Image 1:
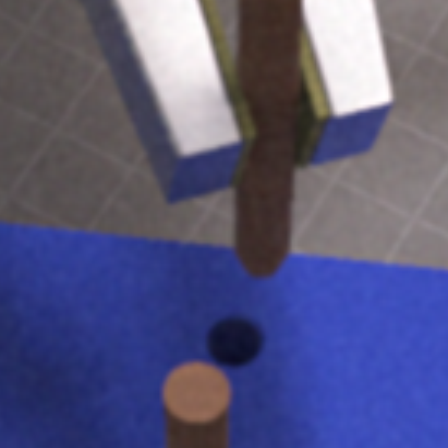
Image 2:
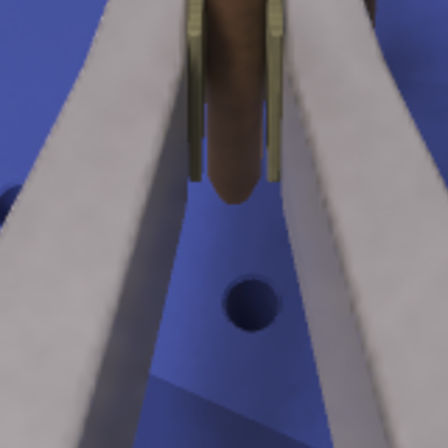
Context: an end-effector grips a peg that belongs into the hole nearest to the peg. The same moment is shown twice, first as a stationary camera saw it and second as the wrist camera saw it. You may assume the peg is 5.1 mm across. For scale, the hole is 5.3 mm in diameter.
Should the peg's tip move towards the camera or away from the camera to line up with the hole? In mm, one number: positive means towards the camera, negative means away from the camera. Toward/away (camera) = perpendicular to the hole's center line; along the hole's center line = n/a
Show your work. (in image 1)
Image 1: lower end at [261, 262], hole at [233, 340]
Image 2: lower end at [234, 188], hole at [252, 302]
Let g be the gap along the axis, d the offset away from image 1's camera, and s the offset to the right in image 1
s ≈ 2.4 mm
In image 1 it looks 6.8 mm out along the axis: 0.49 g + 0.87 d - 0.01 s = 6.8
In image 2 it looks 9.5 mm out along the axis: 0.48 g - 0.84 d + 0.26 s = 9.5
Solving: g = 16.2 mm, d = -1.3 mm
Final answer: -1.3

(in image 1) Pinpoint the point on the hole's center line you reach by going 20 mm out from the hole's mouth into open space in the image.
[235, 228]

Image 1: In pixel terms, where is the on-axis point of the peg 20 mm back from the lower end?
[265, 137]

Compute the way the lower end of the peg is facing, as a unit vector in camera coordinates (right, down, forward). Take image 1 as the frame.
[0.02, 0.42, 0.91]

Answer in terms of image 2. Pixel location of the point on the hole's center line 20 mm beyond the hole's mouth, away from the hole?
[254, 183]

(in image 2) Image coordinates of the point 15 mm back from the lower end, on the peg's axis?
[235, 86]

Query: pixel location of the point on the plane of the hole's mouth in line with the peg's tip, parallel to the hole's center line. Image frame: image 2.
[233, 284]

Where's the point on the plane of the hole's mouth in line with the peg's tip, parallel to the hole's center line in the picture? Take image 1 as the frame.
[258, 352]

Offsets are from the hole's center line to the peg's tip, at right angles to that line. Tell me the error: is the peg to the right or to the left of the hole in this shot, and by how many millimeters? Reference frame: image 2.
To the left, 1.9 millimeters

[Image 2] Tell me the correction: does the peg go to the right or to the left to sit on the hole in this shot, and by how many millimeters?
To the right, 1.9 millimeters
